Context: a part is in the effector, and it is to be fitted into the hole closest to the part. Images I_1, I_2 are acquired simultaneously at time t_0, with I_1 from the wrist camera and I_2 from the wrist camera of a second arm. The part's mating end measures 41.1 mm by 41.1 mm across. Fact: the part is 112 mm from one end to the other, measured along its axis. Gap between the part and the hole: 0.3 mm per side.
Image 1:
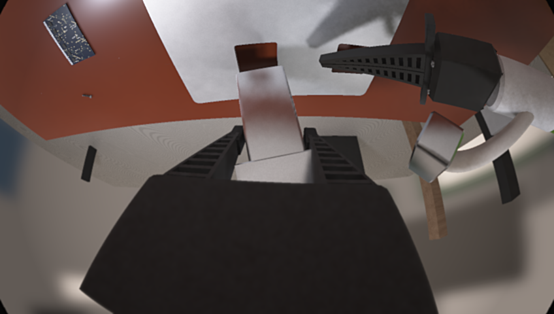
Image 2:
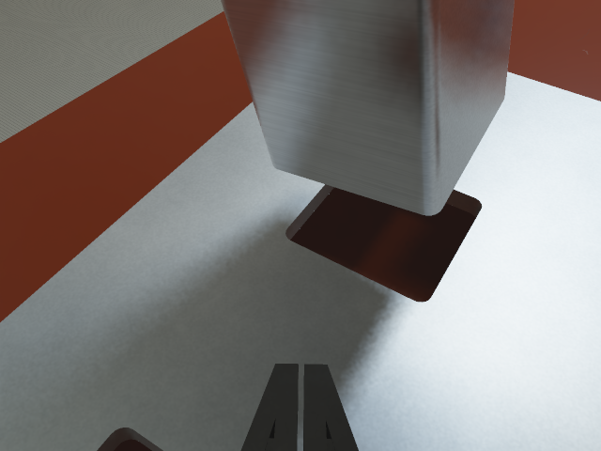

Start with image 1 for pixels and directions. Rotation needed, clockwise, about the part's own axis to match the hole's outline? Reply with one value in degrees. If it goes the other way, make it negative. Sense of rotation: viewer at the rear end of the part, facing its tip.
0.0

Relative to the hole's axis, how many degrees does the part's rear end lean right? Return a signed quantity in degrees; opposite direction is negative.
8.7

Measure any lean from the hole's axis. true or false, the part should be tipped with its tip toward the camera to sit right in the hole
false

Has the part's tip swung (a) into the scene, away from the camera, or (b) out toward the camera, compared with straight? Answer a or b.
b

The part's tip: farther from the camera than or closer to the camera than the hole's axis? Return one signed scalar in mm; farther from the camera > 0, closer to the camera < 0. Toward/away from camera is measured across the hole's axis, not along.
2

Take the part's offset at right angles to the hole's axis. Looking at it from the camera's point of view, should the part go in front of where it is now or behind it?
front
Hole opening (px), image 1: (257, 59)
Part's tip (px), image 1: (260, 82)
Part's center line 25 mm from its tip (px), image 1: (265, 104)
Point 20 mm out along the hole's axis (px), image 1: (257, 72)
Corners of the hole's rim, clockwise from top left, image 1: (233, 45), (277, 42), (277, 72), (240, 75)
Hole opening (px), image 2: (386, 218)
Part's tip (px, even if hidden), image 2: (388, 131)
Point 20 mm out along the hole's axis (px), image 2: (396, 163)
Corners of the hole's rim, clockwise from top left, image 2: (355, 149), (485, 202), (426, 306), (280, 235)
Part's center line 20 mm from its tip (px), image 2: (381, 58)
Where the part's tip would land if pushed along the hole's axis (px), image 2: (373, 222)
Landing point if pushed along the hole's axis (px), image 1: (260, 61)
